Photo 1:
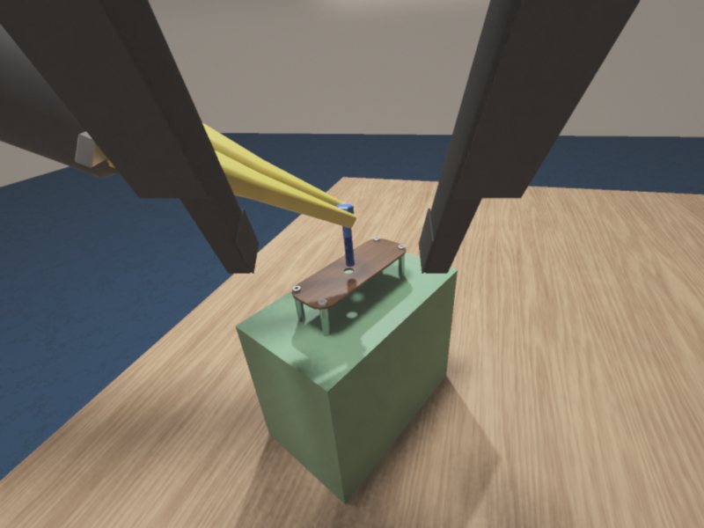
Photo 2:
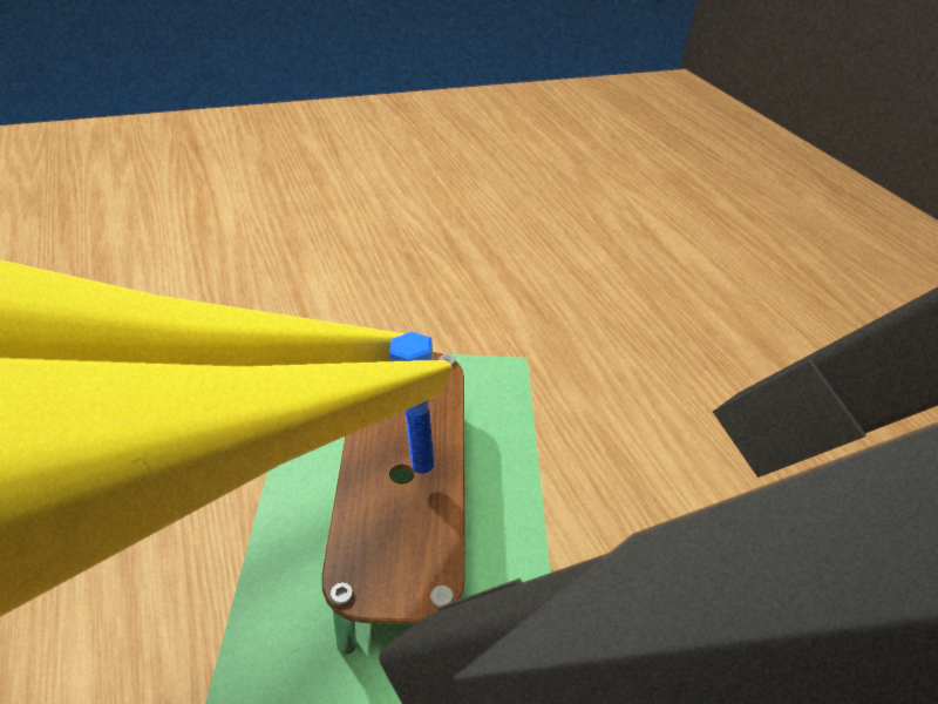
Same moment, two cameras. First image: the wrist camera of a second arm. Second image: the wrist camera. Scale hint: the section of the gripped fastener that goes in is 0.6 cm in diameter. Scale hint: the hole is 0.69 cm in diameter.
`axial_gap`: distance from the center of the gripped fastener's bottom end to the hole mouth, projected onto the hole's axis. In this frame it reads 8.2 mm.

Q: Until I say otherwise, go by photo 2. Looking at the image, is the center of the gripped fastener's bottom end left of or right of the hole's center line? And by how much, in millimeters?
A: 5.6 mm right

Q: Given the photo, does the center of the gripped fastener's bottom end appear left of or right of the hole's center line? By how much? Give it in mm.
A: 5.6 mm right

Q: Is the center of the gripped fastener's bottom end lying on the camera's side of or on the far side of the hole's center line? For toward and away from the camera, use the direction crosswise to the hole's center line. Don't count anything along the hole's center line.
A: Camera's side

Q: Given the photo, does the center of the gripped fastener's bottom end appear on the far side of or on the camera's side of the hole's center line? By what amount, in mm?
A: 3.9 mm to the camera's side

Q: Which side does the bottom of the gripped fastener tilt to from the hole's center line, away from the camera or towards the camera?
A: Towards

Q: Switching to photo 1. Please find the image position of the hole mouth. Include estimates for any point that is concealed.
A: (348, 270)

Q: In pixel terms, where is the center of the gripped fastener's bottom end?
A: (350, 265)

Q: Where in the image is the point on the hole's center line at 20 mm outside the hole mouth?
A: (346, 244)

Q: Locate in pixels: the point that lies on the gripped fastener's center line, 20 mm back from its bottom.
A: (347, 236)

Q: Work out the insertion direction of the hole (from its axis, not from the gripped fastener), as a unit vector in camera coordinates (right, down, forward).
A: [0.06, 0.85, 0.52]

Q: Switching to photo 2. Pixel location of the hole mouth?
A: (401, 474)

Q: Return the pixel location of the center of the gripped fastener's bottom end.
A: (423, 466)

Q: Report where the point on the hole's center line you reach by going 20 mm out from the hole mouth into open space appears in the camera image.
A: (402, 423)

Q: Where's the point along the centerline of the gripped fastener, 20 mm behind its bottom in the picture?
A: (417, 408)

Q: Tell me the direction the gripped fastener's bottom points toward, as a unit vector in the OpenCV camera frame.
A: [0.03, 0.80, 0.60]

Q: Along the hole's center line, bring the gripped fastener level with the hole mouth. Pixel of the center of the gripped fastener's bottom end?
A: (422, 485)

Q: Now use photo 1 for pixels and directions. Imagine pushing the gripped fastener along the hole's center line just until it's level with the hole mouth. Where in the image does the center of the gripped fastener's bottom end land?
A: (351, 275)
